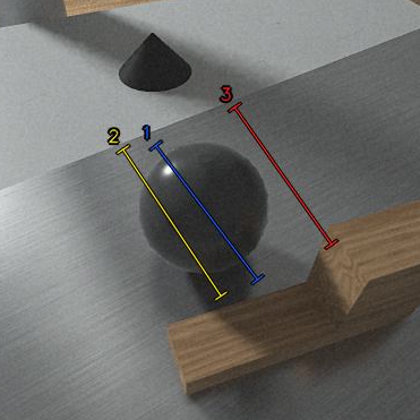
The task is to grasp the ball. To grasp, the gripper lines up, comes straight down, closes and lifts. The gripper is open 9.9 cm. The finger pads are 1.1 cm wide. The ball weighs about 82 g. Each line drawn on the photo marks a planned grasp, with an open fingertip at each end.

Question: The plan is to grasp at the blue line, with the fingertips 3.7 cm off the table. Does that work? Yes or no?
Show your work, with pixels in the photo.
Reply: Open fingertips: (155, 145) and (257, 279)
Way in: clear.
The fingers overlap it by 2.7 cm from their tips.
Width at the pads: 6.1 cm
Once gripped, the pads press on it about 10° from head-on.
Weight: about 82 g
Center of mass: (203, 208), 0.3 cm horizontally from the middle of where it's gripped
The pads can hold that.
Answer: Yes
